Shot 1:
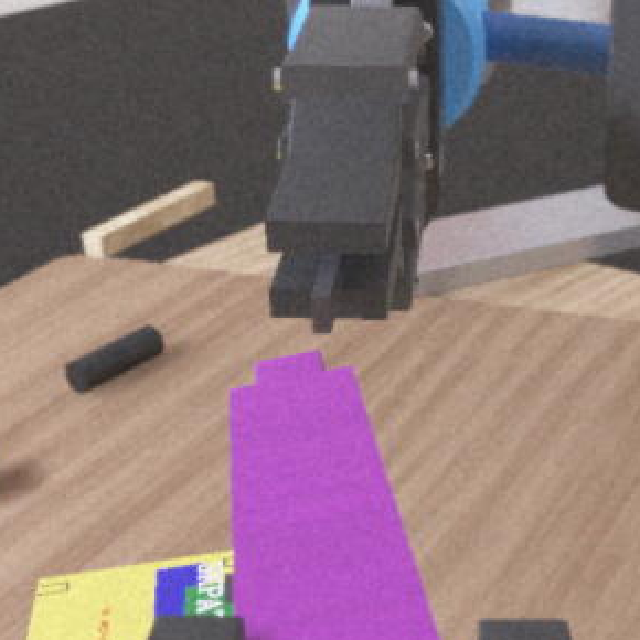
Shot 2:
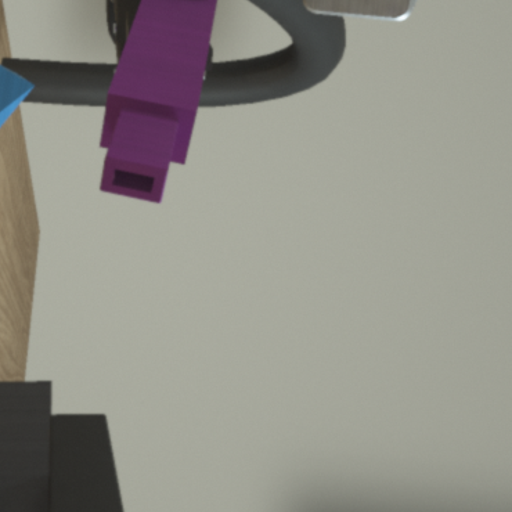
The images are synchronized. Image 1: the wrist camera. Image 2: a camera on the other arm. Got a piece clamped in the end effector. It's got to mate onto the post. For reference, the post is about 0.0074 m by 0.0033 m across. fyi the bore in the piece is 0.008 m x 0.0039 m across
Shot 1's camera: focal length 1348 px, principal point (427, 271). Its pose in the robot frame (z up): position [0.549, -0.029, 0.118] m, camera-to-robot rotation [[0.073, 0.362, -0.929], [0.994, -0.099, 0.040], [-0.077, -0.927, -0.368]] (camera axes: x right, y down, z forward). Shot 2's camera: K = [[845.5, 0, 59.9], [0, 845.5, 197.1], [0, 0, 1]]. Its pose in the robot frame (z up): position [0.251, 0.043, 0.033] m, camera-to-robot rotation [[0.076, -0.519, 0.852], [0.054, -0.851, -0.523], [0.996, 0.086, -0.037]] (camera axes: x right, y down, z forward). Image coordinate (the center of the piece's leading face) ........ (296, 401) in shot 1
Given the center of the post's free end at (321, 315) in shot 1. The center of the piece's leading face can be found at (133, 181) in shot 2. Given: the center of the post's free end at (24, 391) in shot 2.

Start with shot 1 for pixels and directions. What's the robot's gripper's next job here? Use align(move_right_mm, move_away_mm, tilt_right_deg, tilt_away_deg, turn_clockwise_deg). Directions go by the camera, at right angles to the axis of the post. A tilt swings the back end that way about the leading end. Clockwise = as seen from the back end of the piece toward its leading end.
align(0.2, 20.0, -8, 16, 8)

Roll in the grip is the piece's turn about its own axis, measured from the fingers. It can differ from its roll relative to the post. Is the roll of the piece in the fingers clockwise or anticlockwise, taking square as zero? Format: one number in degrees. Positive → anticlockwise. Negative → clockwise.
9
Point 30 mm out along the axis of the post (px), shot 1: (296, 406)
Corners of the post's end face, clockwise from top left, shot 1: (310, 296), (329, 296), (331, 334), (312, 333)
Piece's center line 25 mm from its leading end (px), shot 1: (308, 473)
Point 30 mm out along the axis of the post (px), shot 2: (31, 280)
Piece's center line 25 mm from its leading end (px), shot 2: (150, 117)
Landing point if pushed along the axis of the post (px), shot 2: (169, 357)
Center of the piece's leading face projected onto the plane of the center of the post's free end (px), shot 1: (346, 213)

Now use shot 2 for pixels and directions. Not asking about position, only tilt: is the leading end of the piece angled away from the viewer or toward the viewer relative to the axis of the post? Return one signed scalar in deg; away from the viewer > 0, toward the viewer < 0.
11

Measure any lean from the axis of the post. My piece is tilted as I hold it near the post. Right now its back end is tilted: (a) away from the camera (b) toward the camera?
b
